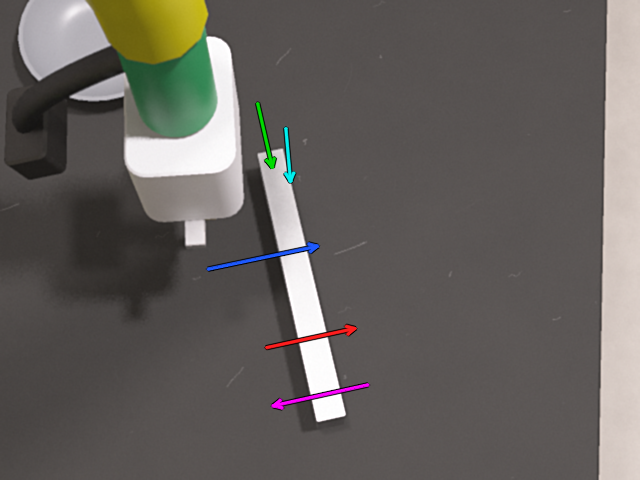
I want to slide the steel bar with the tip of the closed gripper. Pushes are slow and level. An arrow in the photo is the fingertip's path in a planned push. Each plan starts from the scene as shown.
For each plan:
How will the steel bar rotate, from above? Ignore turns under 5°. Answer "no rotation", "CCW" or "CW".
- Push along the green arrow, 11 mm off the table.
no rotation
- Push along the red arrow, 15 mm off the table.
CCW
